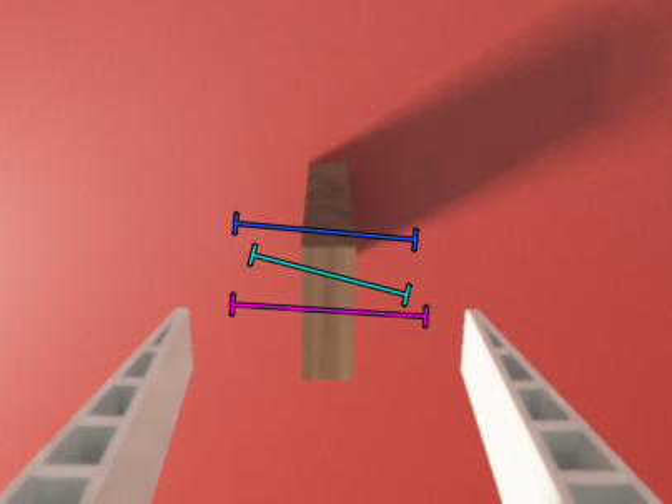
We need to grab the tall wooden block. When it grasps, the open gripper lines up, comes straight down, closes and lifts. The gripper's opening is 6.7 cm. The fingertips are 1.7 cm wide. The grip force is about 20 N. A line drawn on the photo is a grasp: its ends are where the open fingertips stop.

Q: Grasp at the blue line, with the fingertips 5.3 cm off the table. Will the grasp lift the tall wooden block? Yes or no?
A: Yes
